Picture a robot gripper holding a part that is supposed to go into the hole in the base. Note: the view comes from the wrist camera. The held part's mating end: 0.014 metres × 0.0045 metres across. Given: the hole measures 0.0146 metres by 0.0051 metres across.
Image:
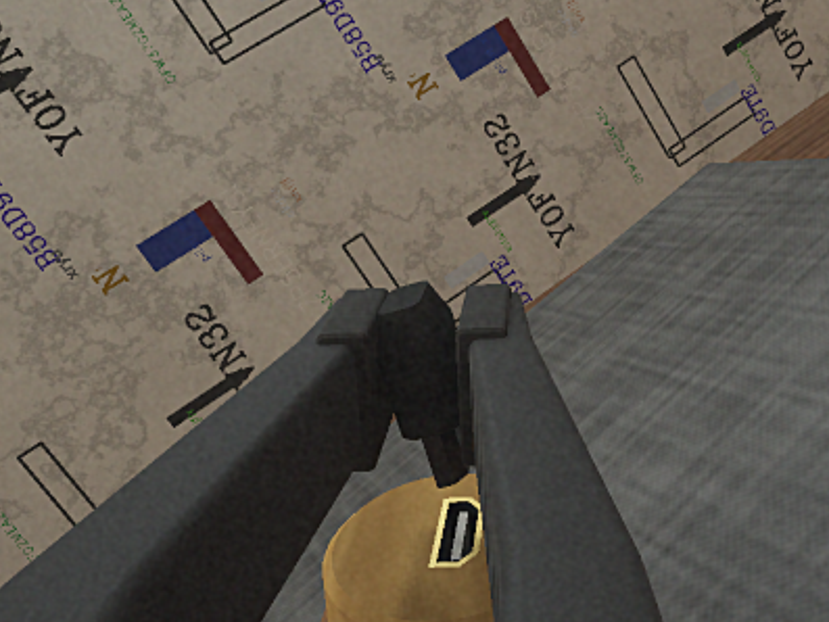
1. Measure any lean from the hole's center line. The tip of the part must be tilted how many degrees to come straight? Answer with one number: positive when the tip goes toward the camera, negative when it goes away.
-8°

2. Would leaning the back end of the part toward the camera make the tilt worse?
No

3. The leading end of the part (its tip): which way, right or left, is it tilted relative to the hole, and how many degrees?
Right, 13°

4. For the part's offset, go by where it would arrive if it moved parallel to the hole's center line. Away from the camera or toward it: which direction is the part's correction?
Toward the camera.

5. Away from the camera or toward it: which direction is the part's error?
Away from the camera.
